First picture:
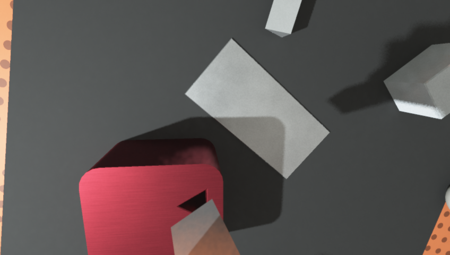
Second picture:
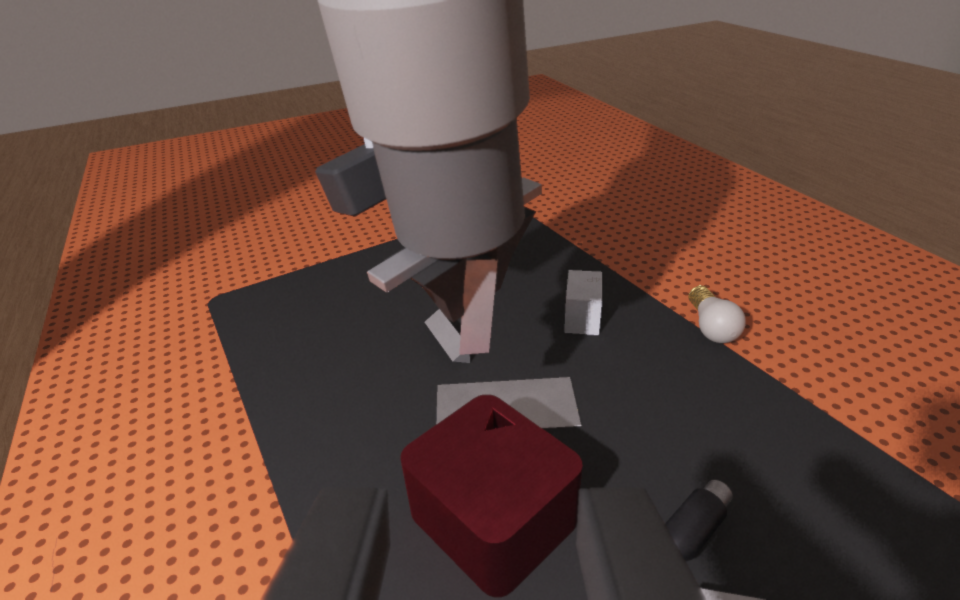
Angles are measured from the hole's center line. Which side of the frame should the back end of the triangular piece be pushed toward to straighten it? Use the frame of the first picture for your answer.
Left

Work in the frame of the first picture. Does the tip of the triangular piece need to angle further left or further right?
Further right

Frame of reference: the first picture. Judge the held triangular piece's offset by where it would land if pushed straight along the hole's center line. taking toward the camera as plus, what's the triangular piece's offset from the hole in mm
+17.5 mm

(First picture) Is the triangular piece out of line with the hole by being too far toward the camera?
Yes
